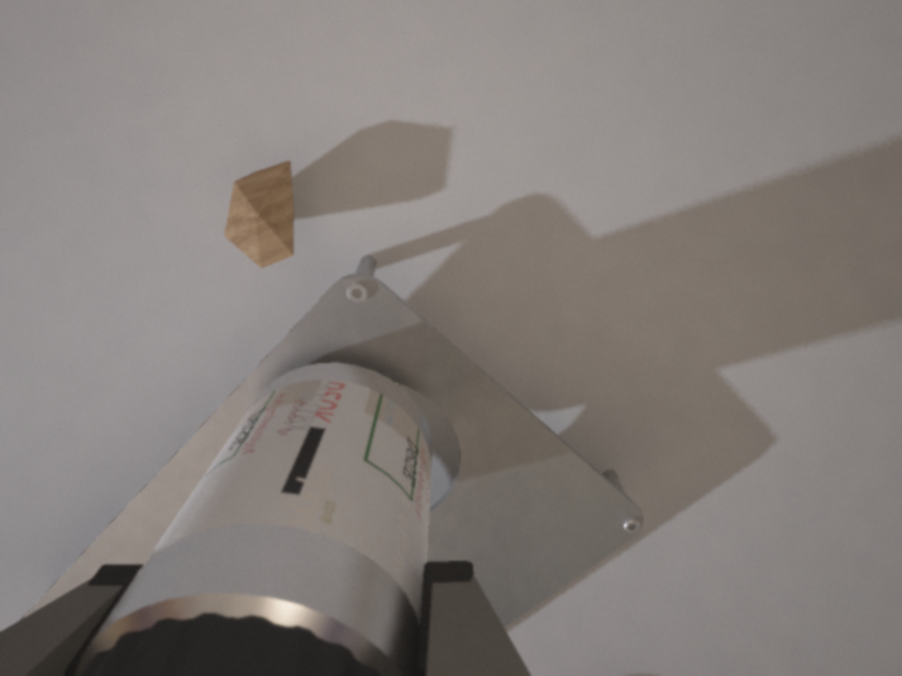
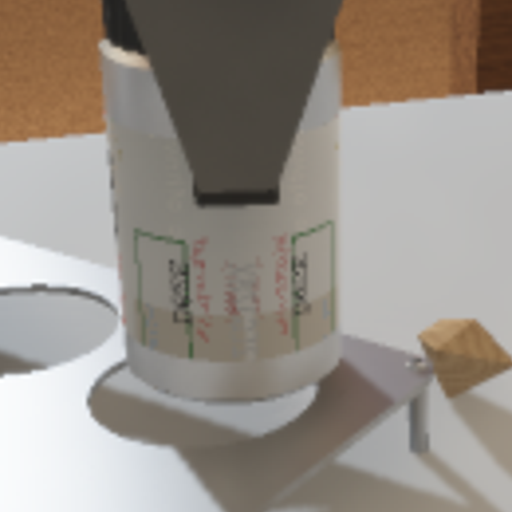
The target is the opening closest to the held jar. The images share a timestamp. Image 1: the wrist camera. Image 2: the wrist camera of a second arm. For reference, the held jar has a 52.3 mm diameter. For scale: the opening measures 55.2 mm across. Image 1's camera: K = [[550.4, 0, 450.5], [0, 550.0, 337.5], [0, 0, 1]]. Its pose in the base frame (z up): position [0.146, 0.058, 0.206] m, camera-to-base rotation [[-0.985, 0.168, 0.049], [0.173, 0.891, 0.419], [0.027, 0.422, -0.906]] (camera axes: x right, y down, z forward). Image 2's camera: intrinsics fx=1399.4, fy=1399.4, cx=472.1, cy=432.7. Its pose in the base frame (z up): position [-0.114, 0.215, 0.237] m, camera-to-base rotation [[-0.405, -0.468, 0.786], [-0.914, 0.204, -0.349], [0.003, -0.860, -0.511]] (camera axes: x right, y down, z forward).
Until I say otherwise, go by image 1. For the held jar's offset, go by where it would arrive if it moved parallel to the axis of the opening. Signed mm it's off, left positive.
8.7 mm
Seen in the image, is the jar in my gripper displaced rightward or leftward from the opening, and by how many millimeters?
Leftward, 8.7 mm
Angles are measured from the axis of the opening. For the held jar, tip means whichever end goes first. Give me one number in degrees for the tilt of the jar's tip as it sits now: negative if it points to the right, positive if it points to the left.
-2°
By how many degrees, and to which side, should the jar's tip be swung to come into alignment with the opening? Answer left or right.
2 degrees, left
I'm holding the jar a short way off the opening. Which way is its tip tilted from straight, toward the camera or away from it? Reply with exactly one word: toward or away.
away
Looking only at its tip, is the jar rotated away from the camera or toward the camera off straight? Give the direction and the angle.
Away from the camera, 2°
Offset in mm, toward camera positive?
6.6 mm
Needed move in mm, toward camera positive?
-6.6 mm
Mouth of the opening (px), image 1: [368, 459]
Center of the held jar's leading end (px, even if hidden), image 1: [340, 443]
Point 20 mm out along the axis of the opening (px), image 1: [359, 506]
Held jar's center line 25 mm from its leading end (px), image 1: [321, 501]
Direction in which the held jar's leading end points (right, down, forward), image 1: [0.00, -0.38, 0.93]
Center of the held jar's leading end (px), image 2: [234, 358]
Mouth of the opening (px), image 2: [203, 389]
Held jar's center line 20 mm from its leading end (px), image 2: [231, 283]
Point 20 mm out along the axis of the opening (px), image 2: [195, 314]
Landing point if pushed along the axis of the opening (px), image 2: [236, 372]
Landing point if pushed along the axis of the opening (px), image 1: [342, 435]
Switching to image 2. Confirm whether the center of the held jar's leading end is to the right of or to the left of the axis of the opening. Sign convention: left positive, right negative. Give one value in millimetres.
-8.3
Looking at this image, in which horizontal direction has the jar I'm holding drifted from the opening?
To the right.
